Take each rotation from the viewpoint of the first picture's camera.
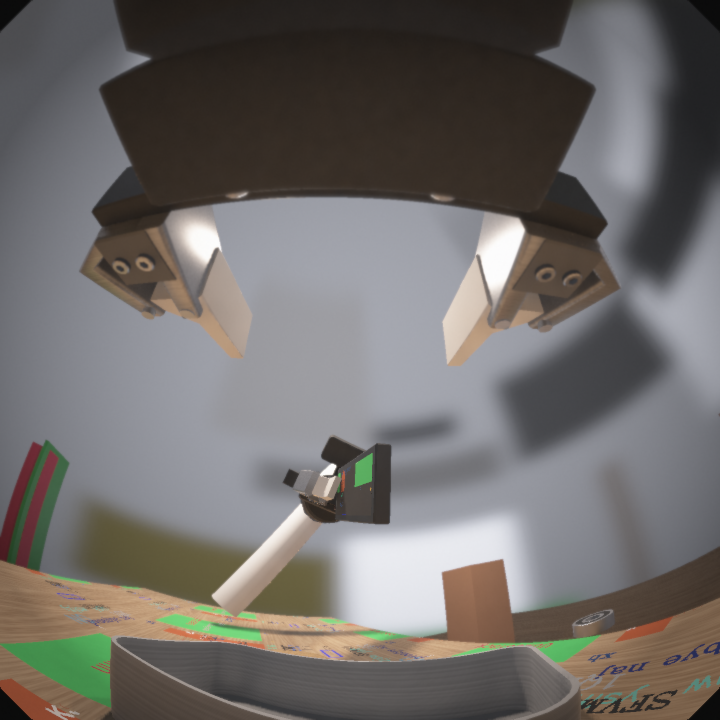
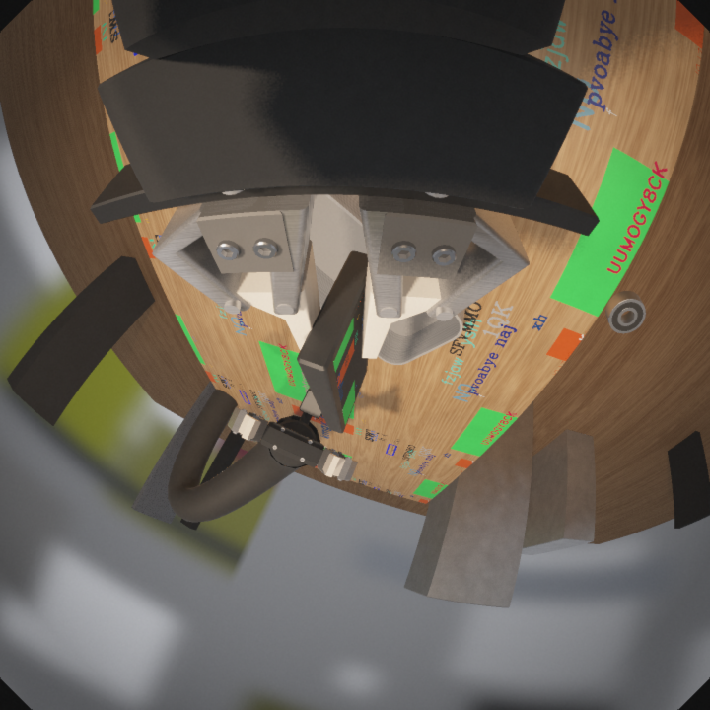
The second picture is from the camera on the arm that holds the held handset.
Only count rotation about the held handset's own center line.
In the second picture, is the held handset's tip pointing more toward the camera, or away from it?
Away
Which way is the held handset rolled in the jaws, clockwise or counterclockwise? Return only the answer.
Counterclockwise
